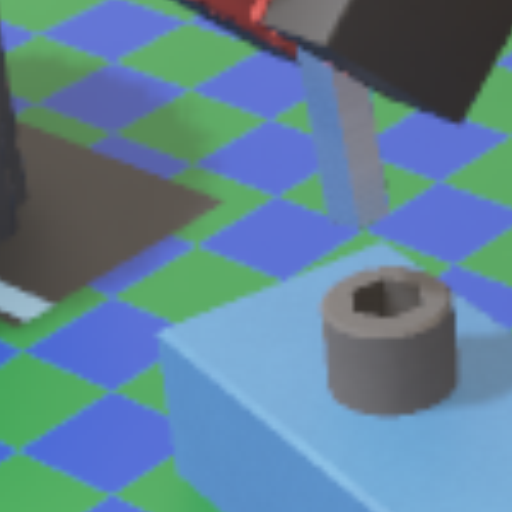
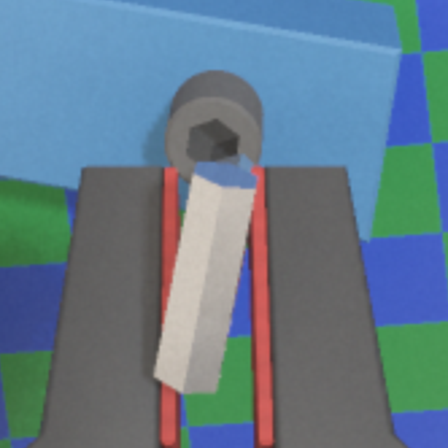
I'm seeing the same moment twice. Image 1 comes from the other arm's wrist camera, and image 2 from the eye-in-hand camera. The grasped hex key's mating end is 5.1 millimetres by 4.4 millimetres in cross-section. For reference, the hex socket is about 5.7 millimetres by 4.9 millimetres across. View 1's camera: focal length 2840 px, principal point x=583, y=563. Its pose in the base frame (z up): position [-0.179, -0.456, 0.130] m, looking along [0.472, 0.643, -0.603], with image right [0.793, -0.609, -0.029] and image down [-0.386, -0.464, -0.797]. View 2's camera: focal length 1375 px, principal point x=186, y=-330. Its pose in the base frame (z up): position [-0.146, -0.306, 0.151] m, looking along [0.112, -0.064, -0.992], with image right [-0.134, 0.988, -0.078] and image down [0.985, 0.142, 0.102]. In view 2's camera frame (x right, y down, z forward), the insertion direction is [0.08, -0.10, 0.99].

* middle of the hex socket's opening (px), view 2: x=212, y=145

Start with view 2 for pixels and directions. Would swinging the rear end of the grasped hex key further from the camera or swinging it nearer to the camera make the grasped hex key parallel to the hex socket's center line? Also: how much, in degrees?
further, 7°
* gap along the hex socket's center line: 6 mm

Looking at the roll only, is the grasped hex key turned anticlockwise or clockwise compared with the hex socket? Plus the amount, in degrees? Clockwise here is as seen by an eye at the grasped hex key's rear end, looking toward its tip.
clockwise, 2°

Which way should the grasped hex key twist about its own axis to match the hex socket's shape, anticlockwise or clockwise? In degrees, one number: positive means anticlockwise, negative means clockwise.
2
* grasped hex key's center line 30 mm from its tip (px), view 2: x=199, y=318
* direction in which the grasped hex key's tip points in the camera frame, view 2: [0.13, 0.03, 0.99]
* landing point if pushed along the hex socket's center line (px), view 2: x=239, y=149
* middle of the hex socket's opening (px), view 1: x=386, y=298
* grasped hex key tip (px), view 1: x=358, y=211

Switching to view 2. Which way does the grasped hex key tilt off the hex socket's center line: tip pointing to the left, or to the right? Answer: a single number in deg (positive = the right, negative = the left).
4
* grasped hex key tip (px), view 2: x=237, y=178
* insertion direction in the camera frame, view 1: [0.03, 0.80, 0.60]
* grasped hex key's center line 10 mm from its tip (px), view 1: x=338, y=96

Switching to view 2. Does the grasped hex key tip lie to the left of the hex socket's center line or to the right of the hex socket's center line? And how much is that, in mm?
right, 3 mm

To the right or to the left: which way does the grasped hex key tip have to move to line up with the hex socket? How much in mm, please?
left, 3 mm
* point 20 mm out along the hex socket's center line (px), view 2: x=198, y=251
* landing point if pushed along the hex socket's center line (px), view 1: x=365, y=284
